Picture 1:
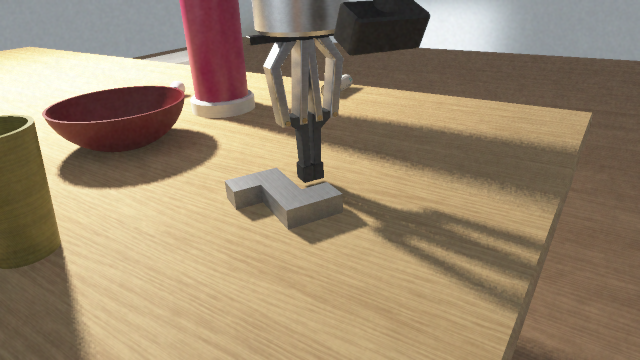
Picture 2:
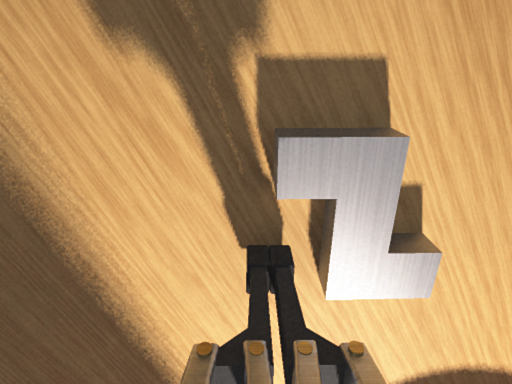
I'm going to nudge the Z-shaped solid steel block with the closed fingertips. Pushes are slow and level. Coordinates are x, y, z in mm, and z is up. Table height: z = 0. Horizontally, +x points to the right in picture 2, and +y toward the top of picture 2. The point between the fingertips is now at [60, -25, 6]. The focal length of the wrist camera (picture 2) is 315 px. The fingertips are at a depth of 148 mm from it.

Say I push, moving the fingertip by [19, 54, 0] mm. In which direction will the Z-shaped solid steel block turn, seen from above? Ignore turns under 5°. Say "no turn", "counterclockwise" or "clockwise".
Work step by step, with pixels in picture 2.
The push goes from [268, 258] to [315, 146].
In picture 2, it goes mostly up.
The center of mass is at [356, 217].
The push's line passes left of the center of mass.
Pushing up, left of the center of mass, turns it clockwise.
Answer: clockwise
